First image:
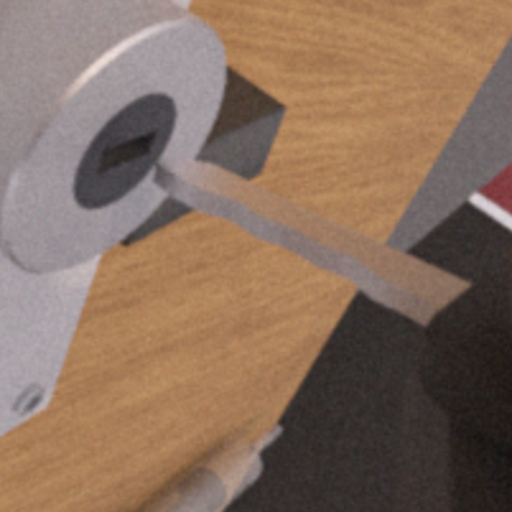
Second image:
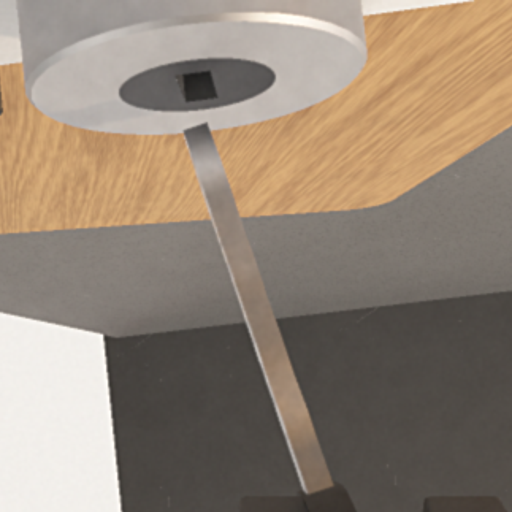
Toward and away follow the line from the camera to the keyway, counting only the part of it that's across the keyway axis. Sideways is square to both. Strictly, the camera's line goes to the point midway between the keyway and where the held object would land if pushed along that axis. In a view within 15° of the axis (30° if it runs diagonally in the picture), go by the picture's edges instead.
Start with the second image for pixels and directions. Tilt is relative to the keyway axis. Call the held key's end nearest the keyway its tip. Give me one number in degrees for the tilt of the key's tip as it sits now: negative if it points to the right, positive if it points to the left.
+13°

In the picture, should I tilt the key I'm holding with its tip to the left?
No

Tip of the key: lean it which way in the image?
Right

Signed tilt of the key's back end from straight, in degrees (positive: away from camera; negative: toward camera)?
-2°

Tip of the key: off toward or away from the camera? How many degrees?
Away, 2°

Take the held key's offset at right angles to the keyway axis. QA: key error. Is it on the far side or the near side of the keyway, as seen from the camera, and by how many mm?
Far side, 2 mm
